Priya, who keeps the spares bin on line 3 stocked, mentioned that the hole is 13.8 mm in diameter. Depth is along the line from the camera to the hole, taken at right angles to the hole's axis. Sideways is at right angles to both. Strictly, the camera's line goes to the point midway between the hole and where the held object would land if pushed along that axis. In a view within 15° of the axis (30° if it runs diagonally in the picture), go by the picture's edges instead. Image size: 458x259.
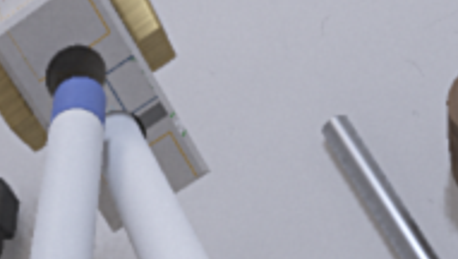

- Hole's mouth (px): (76, 76)
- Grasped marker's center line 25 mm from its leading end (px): (72, 162)
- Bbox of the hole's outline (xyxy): [45, 44, 106, 107]
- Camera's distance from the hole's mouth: 27.4 cm
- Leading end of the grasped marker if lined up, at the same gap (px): (82, 92)
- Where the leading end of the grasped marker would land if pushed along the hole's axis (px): (73, 84)
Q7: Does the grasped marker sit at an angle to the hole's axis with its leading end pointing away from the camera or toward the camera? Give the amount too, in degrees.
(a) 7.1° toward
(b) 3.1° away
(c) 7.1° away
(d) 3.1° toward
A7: a
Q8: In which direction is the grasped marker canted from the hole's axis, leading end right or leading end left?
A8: Right
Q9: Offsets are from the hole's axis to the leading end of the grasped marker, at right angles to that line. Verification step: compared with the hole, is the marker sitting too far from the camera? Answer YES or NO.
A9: YES
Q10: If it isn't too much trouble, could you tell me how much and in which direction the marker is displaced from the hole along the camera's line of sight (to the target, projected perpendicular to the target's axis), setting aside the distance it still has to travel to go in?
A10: 1.3 mm away from the camera
